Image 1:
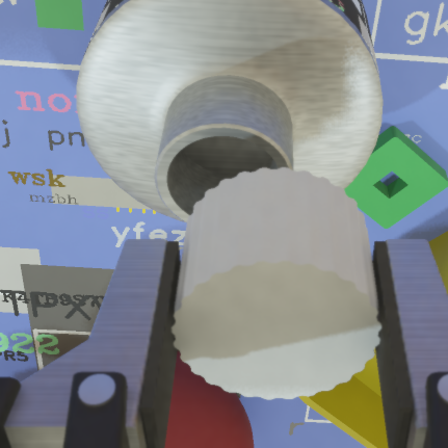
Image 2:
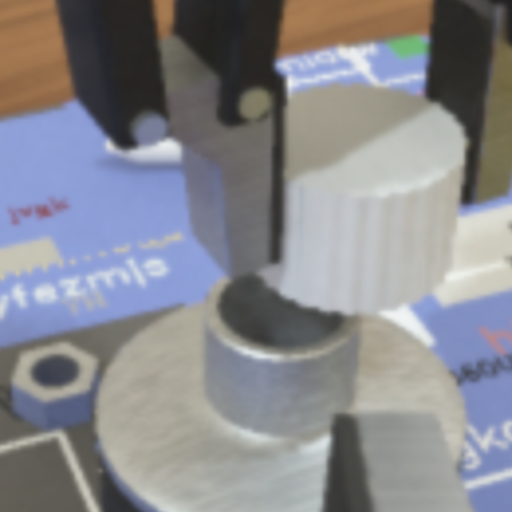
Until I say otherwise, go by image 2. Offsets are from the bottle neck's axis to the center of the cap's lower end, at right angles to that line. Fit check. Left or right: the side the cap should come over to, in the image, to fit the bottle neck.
Left
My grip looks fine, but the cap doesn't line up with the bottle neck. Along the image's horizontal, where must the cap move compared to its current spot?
To the left of it.
